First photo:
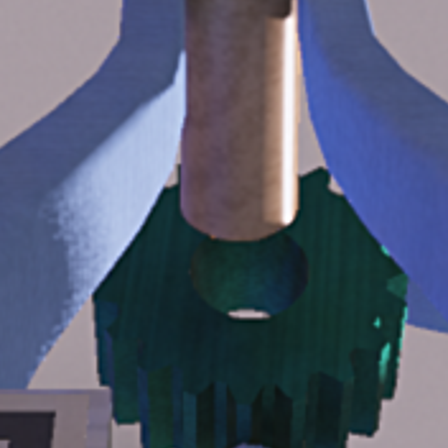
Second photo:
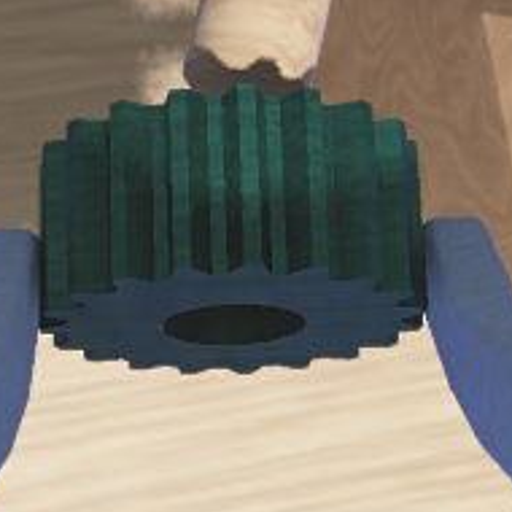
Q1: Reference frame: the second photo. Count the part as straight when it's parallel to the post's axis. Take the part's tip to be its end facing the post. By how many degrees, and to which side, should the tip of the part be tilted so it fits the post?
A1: 14° to the right
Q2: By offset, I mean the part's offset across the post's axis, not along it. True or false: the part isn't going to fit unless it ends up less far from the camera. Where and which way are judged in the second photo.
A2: False
